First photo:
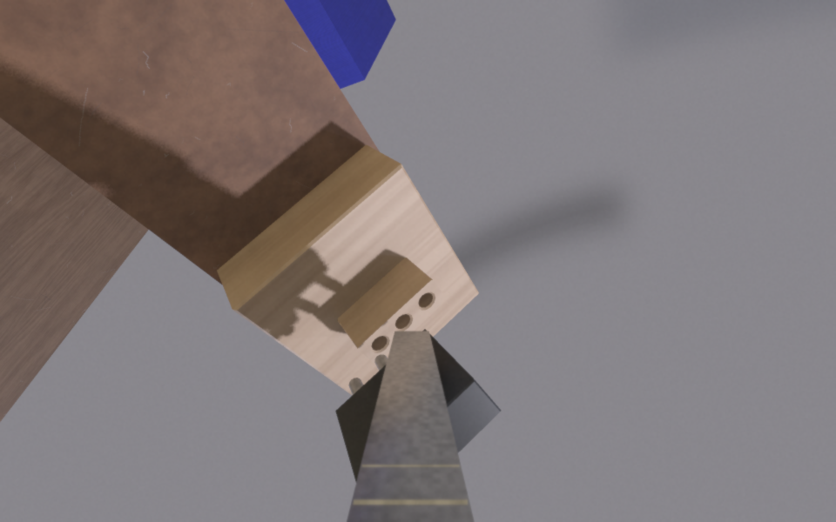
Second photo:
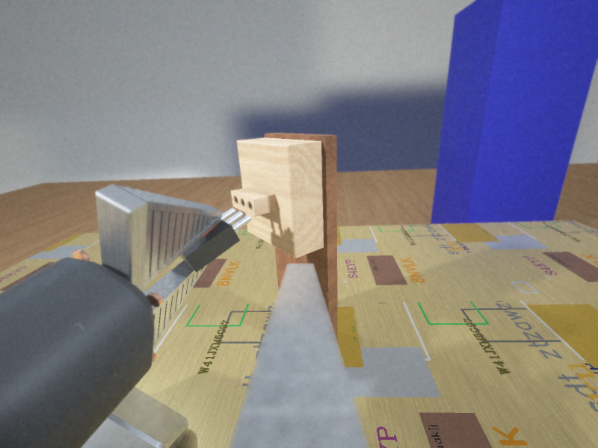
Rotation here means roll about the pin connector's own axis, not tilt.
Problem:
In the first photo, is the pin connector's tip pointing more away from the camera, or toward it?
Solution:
away
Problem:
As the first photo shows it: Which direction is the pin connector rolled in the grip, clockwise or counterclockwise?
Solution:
counterclockwise
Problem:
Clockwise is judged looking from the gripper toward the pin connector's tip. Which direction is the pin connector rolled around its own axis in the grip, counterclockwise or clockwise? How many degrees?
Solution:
29.5° counterclockwise
